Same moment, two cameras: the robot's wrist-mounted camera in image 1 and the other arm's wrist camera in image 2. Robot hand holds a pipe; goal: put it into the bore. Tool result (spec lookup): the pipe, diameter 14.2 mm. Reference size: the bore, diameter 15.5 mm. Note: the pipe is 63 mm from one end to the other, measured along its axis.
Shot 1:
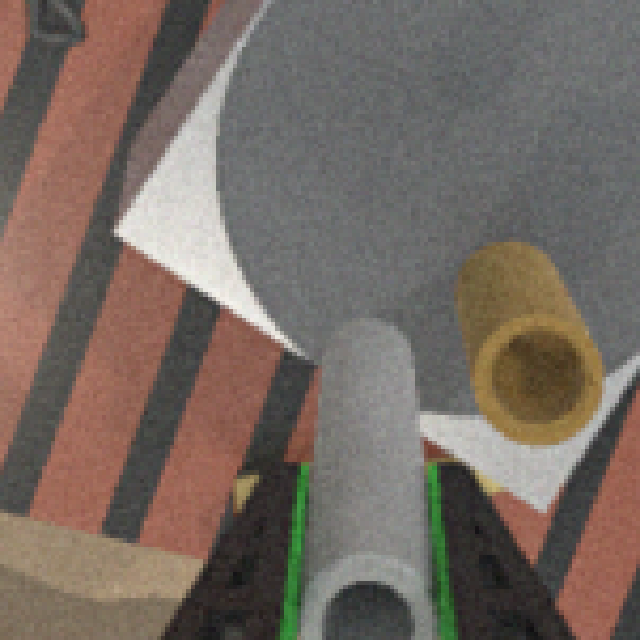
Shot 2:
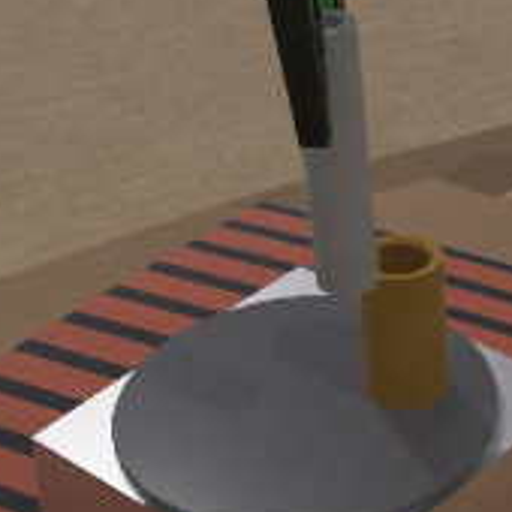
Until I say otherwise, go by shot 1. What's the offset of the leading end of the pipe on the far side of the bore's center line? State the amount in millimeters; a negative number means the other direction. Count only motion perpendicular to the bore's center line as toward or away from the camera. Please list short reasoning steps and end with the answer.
Shot 1: leading end at (368, 363), bore at (538, 380)
Shot 2: leading end at (347, 279), bore at (398, 256)
Let g be the gap along the axis, d the offset away from shot 1's camera, and s the offset to the right in shot 1
s ≈ -26.4 mm
In shot 1 it looks -10.3 mm out along the axis: 0.42 g + 0.9 d + 0.14 s = -10.3
In shot 2 it looks -4.8 mm out along the axis: 0.86 g + 0.01 d + 0.51 s = -4.8
Solving: g = 10.2 mm, d = -12.1 mm
Final answer: -12.1
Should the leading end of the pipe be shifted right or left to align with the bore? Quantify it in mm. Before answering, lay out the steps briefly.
Leading end at (368, 363), bore at (538, 380)
Gap along the axis ≈ 10.4 mm
Pushed straight in, it lands at (368, 337)
Its miss has a component of 160.2 px left
Scale that way ≈ 6.07 px/mm
Offset = 160.2 / 6.07 = 26.4 mm
Final answer: 26.4 mm right
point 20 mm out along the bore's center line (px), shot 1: (559, 439)
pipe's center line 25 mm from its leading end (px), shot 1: (368, 441)
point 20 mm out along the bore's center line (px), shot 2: (393, 185)
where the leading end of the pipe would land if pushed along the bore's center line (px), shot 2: (351, 317)
